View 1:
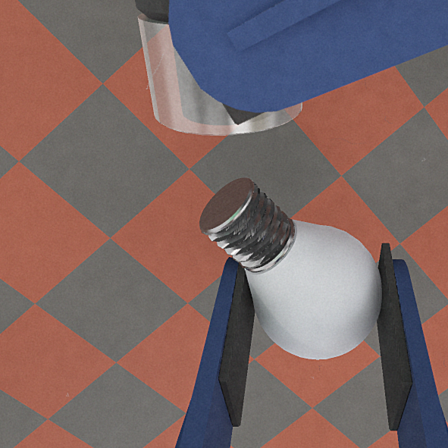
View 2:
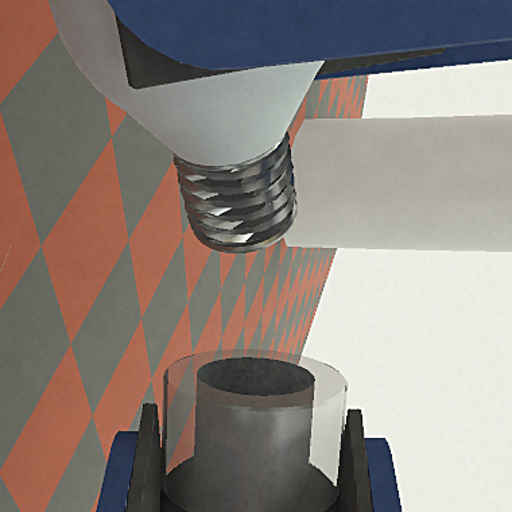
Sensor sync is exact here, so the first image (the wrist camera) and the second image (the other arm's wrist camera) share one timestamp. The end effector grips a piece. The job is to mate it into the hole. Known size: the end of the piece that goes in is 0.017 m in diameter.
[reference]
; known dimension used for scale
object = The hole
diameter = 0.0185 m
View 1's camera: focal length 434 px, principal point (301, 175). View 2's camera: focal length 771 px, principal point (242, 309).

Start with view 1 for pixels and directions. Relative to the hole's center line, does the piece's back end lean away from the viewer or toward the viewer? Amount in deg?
1 degree away
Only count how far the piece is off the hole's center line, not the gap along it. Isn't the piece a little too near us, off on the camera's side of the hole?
No
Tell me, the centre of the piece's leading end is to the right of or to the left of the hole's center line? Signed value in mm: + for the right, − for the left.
-3
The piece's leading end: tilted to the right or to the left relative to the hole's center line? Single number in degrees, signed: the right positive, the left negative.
-36
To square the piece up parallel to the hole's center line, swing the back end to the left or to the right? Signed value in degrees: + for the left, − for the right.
36
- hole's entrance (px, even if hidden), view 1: (230, 108)
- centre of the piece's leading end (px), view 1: (224, 203)
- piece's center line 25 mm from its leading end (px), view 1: (288, 263)
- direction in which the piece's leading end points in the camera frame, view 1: [-0.58, -0.66, -0.48]
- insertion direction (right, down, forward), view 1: [0.00, -0.89, -0.46]
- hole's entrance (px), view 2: (255, 375)
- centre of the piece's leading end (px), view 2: (244, 218)
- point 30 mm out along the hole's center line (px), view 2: (266, 181)
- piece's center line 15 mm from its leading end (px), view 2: (229, 138)
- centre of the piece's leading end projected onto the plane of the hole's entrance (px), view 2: (237, 366)
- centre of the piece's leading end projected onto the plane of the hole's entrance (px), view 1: (214, 103)
